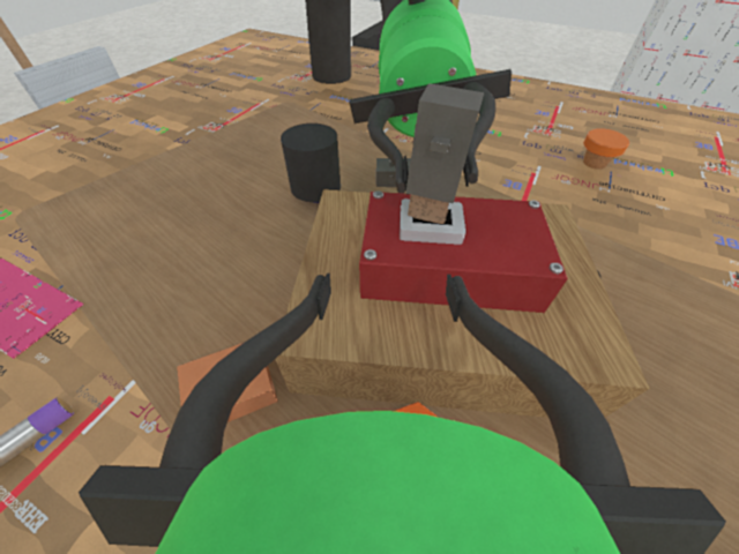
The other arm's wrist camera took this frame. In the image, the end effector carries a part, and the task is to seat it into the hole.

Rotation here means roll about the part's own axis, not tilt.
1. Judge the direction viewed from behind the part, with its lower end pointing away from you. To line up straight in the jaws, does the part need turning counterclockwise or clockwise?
counterclockwise
